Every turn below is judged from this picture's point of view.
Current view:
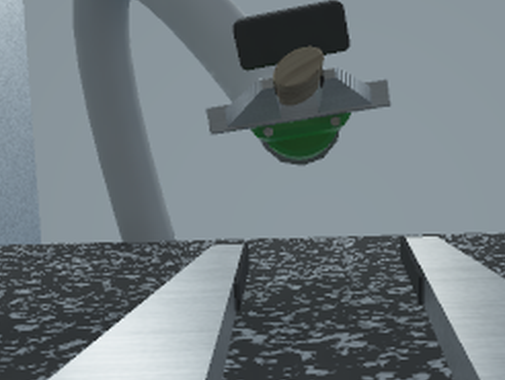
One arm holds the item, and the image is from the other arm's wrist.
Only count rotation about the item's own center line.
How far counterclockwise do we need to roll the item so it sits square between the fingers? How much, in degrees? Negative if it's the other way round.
-23
